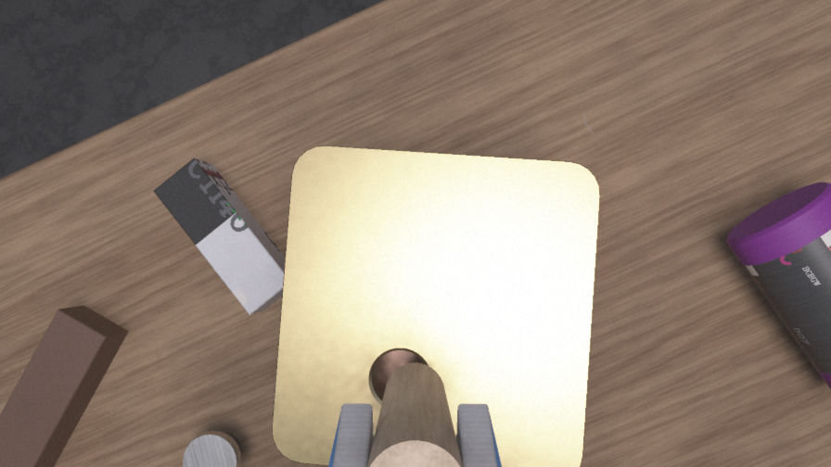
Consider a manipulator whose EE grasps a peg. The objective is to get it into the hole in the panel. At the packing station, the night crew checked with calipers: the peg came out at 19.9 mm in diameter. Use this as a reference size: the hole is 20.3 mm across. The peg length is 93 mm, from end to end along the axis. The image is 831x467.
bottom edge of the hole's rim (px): [400, 408]
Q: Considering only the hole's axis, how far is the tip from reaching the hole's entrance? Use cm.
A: Can't tell exactly from nearly end-on: probably 0.00 to 2.20 cm. A look from the side would settle it.
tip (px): [415, 392]
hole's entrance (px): [400, 379]
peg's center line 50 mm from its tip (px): [415, 432]
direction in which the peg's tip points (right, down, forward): [0.00, 0.05, 1.00]
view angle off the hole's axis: 12°
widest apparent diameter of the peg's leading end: 60 px
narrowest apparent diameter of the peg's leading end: 59 px
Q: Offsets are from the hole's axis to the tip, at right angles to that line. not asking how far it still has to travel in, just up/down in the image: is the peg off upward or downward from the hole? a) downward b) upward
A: a
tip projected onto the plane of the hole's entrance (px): [416, 385]
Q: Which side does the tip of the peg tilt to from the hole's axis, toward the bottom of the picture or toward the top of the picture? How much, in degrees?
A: down, 1°
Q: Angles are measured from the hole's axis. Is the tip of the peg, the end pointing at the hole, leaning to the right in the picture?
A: No
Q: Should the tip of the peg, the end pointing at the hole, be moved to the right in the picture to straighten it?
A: Yes
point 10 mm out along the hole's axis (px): [398, 385]
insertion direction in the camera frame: [0.05, 0.03, 1.00]
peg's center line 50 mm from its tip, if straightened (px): [405, 435]
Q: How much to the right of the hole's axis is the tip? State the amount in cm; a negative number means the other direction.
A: 0.58
